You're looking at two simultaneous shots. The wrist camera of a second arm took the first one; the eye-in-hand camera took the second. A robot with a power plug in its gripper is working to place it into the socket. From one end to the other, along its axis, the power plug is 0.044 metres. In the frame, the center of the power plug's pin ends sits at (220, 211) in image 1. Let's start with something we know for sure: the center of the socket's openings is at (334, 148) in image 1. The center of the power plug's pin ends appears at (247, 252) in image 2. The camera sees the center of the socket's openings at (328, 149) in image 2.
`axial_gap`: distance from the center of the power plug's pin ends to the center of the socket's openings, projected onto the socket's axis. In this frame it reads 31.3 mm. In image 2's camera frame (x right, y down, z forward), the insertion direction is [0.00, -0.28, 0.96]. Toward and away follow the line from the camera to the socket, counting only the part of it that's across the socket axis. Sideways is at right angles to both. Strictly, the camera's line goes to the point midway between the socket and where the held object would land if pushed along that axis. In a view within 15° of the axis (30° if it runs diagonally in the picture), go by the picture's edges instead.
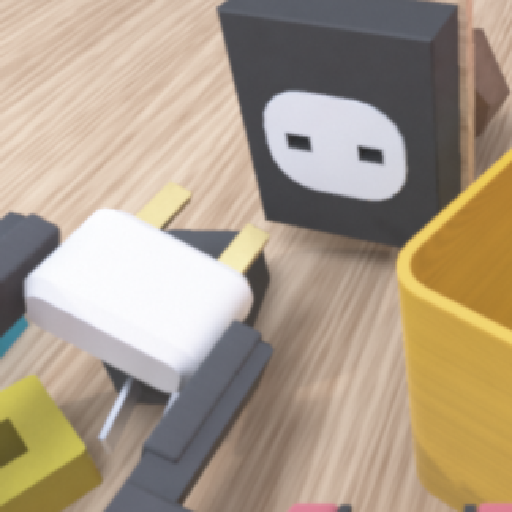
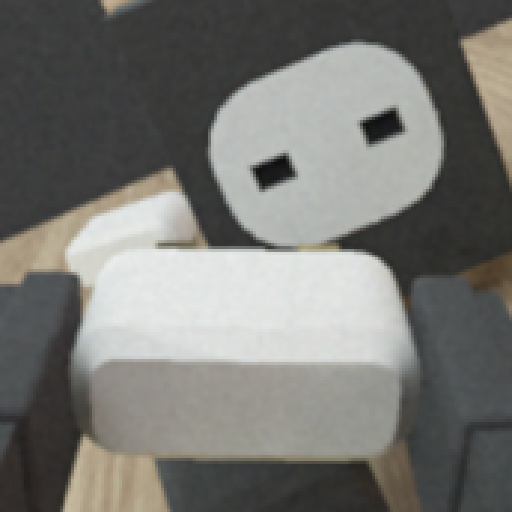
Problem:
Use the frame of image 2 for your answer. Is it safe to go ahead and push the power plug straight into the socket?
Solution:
Not yet. Swing the power plug's tail end 2° toward the viewer, pivoting on its tip. Roll it 24° anticlockwise, as seen from its tail end. Move the power plug 16.2 mm to the right and 5.8 mm toward the viewer. Then guide it straight in.
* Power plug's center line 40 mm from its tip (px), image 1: (115, 331)
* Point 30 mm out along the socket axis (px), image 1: (282, 215)
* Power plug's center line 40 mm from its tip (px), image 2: (245, 391)
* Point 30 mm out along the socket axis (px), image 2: (344, 200)
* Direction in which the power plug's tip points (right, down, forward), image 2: [0.01, -0.33, 0.95]
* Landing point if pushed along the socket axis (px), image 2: (247, 191)
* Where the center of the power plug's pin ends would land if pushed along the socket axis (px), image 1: (280, 143)
